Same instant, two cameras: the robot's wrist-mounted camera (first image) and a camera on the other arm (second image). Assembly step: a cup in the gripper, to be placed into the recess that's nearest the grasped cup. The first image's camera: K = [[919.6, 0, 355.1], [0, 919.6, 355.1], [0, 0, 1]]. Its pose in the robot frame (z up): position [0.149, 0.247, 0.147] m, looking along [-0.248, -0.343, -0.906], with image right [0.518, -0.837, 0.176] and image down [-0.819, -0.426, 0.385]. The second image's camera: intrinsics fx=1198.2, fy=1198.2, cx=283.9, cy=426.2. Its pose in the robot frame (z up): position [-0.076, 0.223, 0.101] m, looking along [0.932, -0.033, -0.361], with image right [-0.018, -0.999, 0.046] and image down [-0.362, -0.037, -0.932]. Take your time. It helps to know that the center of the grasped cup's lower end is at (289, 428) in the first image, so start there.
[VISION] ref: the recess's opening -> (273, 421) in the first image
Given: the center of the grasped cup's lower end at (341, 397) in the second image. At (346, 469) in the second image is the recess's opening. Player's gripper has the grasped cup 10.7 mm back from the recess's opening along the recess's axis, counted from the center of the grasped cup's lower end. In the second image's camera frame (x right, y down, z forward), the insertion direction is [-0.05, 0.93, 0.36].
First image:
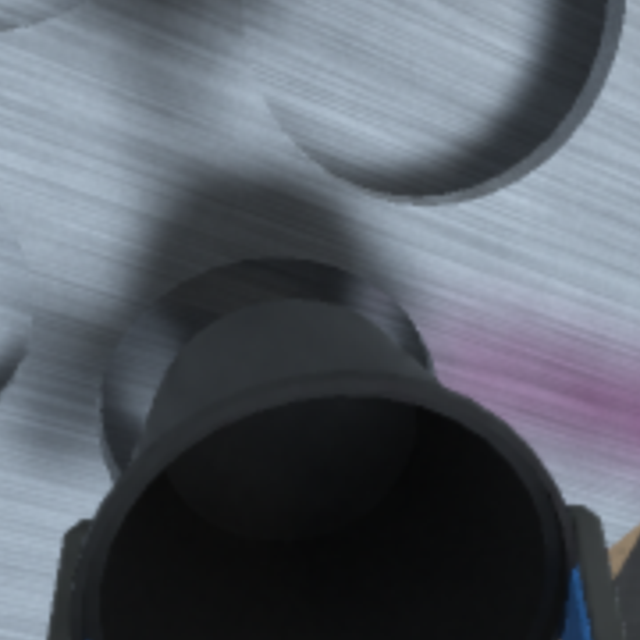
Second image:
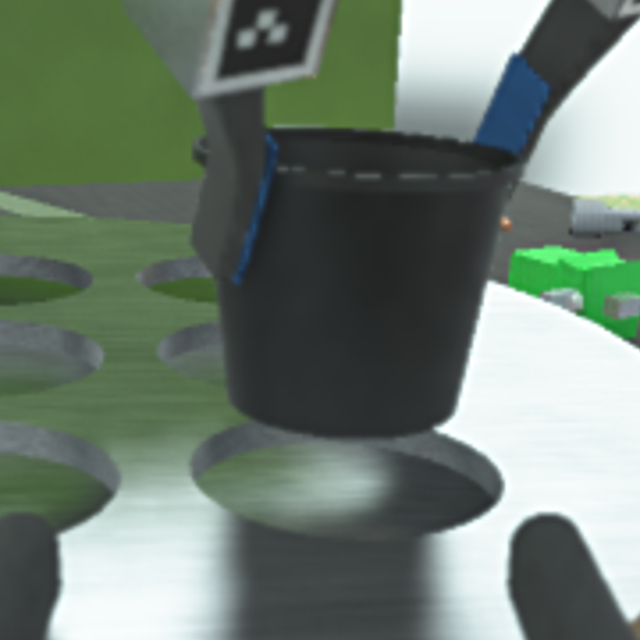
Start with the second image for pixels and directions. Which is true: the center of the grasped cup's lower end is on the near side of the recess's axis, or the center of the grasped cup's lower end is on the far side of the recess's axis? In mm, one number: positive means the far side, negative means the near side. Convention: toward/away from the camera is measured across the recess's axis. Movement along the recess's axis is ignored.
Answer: 4.2

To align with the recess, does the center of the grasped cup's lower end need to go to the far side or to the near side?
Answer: Near side

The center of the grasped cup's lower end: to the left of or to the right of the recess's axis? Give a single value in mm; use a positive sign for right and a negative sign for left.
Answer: -1.5

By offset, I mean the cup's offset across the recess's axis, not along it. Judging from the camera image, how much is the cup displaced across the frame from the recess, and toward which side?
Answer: 1.5 mm toward the left
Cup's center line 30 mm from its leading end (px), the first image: (321, 555)
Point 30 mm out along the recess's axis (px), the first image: (297, 535)
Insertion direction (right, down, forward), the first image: [-0.18, -0.38, 0.91]
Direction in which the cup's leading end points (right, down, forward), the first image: [-0.18, -0.38, 0.91]
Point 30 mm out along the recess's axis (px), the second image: (359, 287)
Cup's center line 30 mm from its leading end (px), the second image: (354, 211)
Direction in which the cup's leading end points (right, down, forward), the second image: [-0.05, 0.93, 0.36]
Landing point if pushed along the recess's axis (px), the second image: (337, 458)
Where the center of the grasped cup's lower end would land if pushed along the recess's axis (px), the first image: (281, 394)

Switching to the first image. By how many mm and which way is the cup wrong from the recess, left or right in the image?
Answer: 2.0 mm right

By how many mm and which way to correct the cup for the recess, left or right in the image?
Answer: 2.0 mm left
